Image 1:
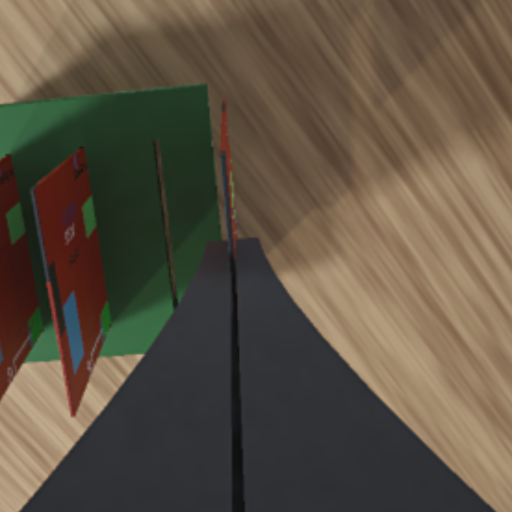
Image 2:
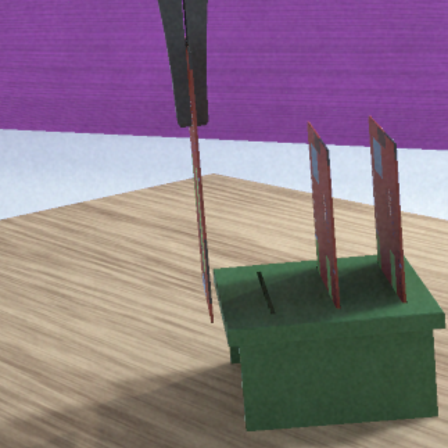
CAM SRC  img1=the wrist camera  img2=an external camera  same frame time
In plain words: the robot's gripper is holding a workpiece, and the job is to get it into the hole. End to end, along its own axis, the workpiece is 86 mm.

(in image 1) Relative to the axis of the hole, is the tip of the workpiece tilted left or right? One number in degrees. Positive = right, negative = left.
0.0
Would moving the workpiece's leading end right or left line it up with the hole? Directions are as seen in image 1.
left
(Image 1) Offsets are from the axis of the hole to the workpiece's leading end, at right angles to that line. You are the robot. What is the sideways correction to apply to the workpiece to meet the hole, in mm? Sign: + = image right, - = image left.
-18.6 mm
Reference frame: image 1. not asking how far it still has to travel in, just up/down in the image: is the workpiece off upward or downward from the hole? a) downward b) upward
b
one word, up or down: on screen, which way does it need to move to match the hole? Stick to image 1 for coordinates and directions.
down
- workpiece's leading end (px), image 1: [232, 198]
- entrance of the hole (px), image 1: [167, 234]
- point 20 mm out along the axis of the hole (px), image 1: [160, 256]
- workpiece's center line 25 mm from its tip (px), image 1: [233, 221]
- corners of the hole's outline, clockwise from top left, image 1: [153, 142], [159, 141], [180, 319], [174, 320]
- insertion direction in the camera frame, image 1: [0.04, -0.31, 0.95]
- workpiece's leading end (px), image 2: [207, 300]
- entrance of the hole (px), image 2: [265, 291]
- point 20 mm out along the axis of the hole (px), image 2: [260, 233]
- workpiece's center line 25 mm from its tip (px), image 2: [201, 226]
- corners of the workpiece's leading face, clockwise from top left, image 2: [202, 280], [205, 280], [213, 321], [210, 322]
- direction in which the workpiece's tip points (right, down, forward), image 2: [0.10, 0.98, 0.19]
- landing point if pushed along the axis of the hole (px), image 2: [208, 304]
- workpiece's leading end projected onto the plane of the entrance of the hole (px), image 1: [232, 197]
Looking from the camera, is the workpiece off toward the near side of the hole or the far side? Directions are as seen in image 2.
Near side
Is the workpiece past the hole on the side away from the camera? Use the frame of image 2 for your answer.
No
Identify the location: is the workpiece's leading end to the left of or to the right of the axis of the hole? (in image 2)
left
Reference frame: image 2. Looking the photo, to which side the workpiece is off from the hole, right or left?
Left
